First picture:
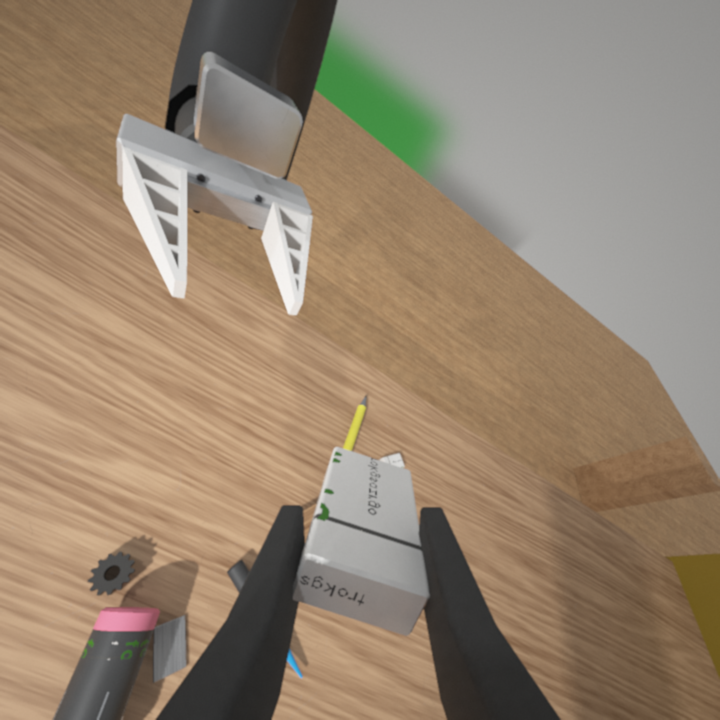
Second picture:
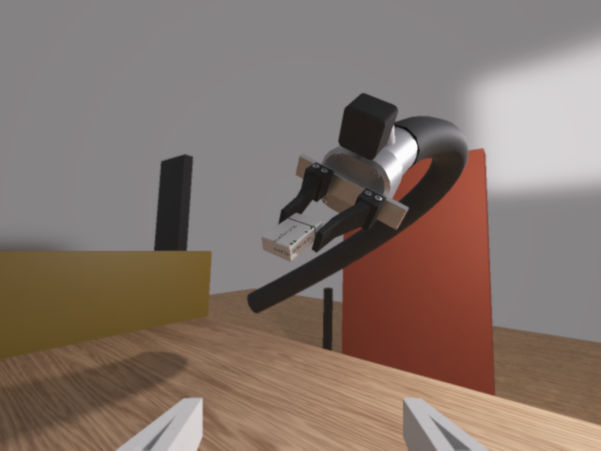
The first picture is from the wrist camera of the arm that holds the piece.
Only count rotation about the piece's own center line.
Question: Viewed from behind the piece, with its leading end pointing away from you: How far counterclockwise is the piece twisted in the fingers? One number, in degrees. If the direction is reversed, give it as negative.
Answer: -18
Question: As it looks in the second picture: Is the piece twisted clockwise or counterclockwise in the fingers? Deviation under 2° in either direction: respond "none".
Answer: counterclockwise
